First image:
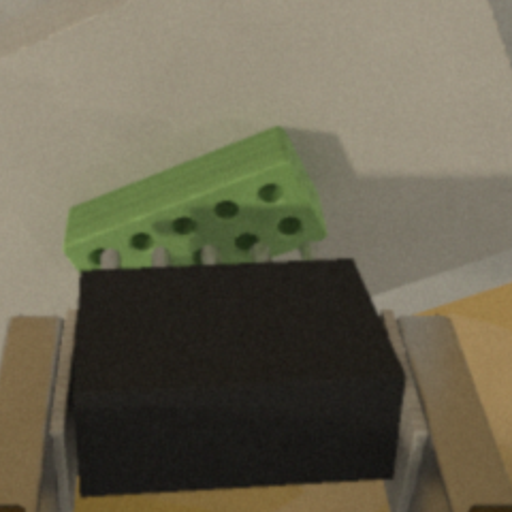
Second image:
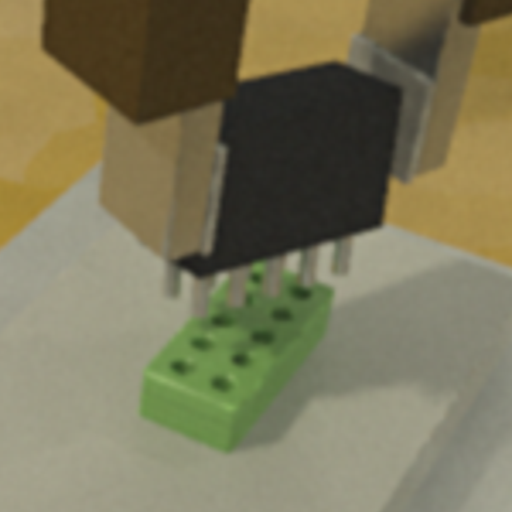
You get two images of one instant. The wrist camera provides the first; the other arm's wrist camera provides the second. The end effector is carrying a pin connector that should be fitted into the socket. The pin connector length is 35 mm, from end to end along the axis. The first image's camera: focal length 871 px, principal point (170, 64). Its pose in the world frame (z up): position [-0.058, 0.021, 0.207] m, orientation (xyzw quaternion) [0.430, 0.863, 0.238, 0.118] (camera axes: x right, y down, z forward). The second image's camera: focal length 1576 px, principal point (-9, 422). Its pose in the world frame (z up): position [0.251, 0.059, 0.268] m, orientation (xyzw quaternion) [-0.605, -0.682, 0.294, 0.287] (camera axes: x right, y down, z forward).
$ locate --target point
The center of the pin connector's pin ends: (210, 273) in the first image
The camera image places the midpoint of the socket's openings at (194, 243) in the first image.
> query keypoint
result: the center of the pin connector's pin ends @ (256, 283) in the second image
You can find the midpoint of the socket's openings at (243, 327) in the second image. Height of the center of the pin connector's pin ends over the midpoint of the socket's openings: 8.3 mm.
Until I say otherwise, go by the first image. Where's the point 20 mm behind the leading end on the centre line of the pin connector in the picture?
(225, 356)
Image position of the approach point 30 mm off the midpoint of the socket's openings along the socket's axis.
(199, 389)
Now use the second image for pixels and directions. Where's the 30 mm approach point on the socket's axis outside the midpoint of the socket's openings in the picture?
(268, 186)
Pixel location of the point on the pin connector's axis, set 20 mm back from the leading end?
(267, 178)
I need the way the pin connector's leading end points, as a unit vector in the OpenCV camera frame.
[-0.01, 0.85, 0.53]
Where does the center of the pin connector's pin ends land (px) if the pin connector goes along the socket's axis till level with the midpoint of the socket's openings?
(249, 320)
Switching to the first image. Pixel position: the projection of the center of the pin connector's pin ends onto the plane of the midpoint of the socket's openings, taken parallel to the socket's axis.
(208, 239)
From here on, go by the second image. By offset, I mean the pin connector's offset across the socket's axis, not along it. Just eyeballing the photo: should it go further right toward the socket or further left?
It should go further left.
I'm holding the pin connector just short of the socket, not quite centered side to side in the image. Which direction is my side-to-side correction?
Leftward.
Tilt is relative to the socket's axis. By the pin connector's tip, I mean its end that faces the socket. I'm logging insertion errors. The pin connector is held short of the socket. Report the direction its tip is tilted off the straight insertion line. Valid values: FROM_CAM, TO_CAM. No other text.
TO_CAM
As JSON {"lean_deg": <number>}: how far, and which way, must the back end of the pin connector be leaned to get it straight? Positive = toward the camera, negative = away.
{"lean_deg": 9}
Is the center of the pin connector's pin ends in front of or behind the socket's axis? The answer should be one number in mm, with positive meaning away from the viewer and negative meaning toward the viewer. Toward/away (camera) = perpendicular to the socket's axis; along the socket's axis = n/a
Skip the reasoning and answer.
2
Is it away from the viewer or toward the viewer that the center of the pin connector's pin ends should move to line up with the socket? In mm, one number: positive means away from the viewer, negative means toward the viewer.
-2
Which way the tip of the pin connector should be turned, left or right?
It should be turned to the left.
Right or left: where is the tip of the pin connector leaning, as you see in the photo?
right
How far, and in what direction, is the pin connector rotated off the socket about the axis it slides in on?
26 degrees clockwise
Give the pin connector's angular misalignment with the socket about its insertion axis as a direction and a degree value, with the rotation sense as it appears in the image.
clockwise 26 deg
